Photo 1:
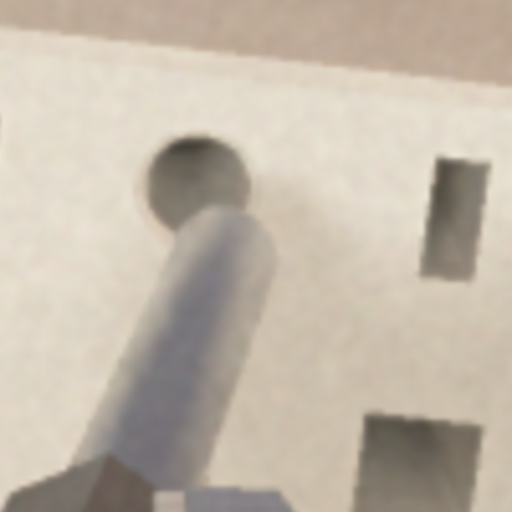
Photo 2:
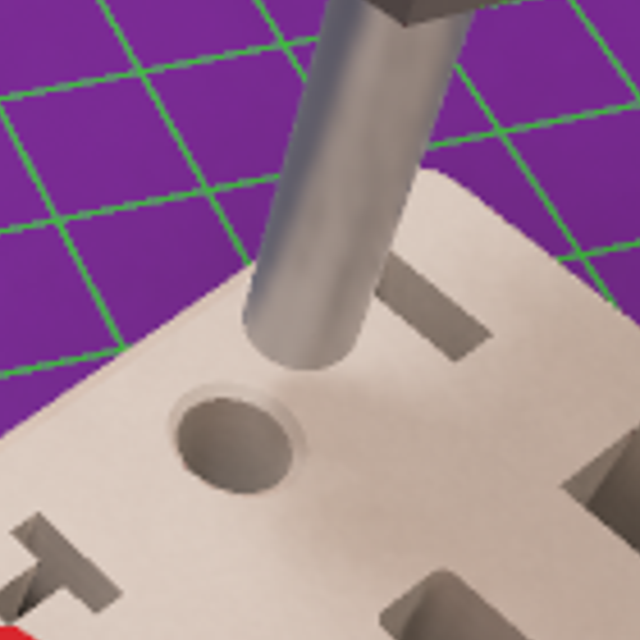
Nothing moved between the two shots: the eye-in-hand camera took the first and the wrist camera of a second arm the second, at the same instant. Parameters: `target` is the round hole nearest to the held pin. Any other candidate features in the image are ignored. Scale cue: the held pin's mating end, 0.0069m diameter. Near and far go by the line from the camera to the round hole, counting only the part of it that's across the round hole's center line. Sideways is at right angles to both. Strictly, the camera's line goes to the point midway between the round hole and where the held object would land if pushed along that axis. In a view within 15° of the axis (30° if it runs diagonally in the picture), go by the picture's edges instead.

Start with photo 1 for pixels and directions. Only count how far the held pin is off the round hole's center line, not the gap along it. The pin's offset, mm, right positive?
1.1 mm

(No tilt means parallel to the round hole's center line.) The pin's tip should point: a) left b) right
a

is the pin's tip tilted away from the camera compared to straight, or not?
yes

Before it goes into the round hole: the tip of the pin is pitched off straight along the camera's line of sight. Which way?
Away from the lens
